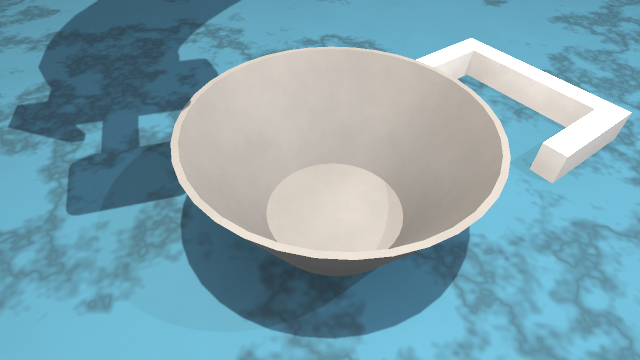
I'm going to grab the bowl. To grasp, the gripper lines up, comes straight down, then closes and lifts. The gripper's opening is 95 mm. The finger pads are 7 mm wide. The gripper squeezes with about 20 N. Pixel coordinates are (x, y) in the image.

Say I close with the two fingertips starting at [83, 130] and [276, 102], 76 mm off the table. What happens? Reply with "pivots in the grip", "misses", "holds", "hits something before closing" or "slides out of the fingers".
misses
